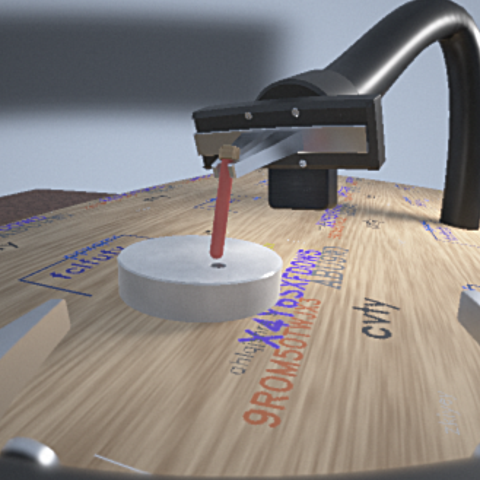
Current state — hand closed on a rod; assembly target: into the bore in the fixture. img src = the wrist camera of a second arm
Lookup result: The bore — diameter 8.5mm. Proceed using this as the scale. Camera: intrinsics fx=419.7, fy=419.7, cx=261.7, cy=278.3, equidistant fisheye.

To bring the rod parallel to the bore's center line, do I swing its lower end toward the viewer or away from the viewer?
Away
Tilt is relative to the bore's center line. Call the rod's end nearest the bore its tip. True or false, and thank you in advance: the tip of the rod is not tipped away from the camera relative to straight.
True
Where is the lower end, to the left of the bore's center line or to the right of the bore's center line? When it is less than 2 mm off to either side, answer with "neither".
neither
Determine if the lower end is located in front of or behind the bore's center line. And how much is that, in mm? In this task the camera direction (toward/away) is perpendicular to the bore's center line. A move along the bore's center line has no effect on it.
Unclear from this view: somewhere between 10 mm in front and 2 mm behind. A closer look or another angle would help.
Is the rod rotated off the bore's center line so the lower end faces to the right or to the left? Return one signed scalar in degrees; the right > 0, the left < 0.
-4
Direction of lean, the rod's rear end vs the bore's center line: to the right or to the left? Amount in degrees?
Right, 4 degrees
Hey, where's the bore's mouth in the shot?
(217, 265)
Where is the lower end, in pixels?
(215, 259)
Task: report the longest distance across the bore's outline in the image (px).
16 px
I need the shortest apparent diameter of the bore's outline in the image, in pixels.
5 px
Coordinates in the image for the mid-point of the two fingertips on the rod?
(223, 172)
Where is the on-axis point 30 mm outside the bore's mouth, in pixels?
(220, 210)
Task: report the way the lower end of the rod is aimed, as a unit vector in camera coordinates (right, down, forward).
[-0.12, 0.99, 0.03]
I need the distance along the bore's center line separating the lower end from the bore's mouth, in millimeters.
4 mm
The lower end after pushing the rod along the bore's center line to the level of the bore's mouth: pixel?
(215, 266)
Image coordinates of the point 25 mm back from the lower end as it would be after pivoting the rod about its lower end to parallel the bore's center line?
(217, 212)
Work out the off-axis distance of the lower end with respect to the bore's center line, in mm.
2 mm
